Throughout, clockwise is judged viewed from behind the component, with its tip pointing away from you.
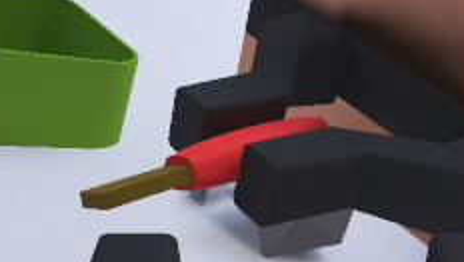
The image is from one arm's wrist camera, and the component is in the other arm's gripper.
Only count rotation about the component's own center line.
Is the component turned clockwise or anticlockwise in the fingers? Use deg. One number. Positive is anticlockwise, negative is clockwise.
-29
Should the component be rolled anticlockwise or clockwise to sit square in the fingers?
anticlockwise
